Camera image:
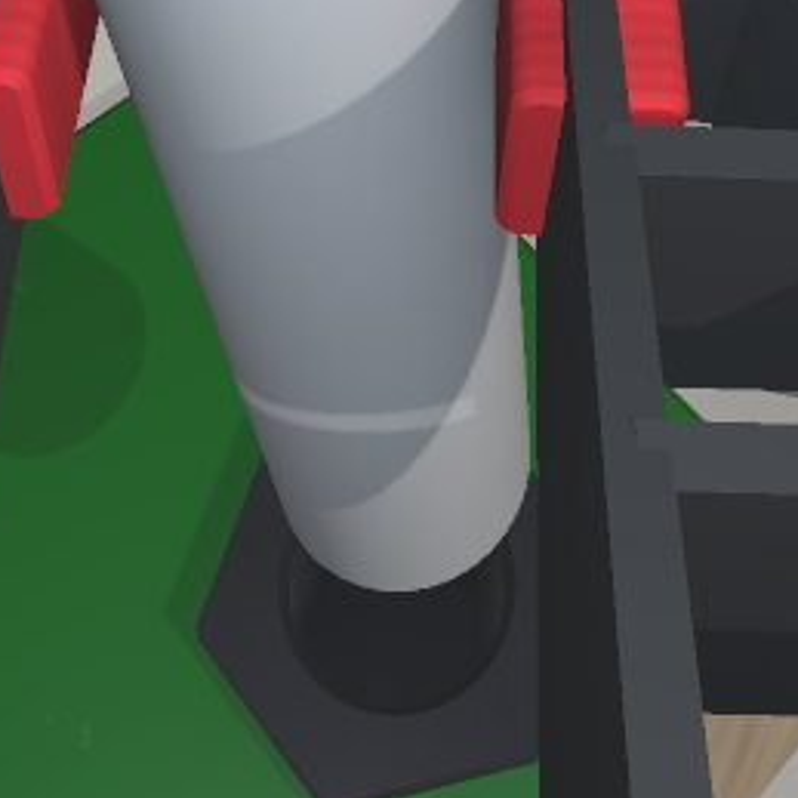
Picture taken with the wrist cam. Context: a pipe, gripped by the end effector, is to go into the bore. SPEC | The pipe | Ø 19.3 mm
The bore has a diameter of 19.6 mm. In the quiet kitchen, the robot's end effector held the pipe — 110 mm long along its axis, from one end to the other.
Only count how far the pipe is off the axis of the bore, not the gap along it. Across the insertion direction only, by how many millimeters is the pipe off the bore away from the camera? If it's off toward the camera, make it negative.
-1.3 mm

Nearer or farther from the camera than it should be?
nearer

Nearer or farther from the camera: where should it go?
farther

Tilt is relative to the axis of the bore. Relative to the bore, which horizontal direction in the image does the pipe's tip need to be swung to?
Left
